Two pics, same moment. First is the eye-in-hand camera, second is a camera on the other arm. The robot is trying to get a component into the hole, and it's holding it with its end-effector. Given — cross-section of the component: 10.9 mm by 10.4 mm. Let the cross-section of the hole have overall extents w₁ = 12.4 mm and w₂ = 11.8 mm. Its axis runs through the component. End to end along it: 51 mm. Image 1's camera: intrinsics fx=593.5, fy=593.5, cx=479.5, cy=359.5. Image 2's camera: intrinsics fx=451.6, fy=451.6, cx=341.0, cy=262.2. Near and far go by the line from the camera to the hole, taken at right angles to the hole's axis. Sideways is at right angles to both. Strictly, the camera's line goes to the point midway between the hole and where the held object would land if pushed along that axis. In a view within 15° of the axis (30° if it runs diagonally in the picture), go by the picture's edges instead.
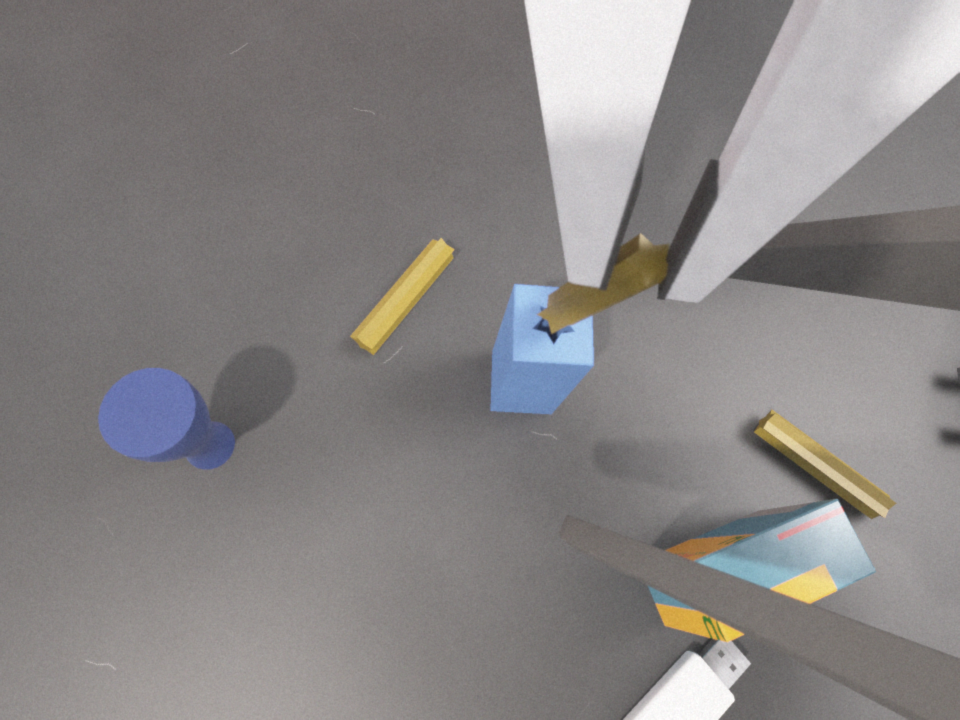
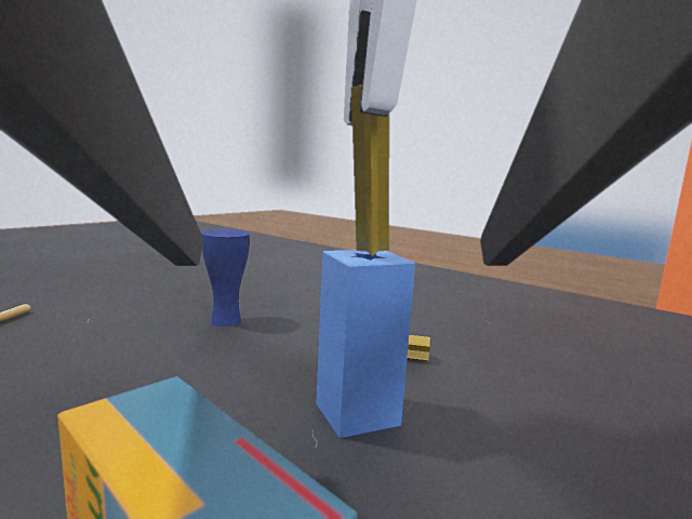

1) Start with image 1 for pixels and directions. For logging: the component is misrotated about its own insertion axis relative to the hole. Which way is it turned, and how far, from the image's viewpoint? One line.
clockwise 10 degrees
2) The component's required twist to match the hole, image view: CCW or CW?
CCW
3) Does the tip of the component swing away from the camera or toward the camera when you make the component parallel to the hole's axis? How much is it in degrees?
5 deg toward
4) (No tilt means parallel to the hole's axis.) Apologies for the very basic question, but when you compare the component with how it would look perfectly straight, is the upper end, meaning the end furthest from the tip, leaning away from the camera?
No
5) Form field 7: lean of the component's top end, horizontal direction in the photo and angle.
Right, 13°
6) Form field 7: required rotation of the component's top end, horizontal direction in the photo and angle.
Left, 13°
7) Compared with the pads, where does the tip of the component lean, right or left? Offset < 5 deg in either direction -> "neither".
left
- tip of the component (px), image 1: [555, 314]
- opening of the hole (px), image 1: [553, 323]
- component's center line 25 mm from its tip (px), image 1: [594, 292]
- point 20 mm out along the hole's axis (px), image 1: [570, 293]
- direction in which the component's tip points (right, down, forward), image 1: [-0.25, 0.14, 0.96]
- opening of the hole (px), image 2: [367, 256]
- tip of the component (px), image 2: [372, 248]
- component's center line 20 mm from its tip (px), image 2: [371, 190]
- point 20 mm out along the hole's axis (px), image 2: [371, 195]
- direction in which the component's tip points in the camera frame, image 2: [0.04, 0.90, 0.43]
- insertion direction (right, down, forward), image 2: [-0.05, 0.98, 0.22]
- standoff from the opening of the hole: 3 mm
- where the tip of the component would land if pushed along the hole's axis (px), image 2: [372, 256]
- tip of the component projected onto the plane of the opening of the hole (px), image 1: [553, 317]
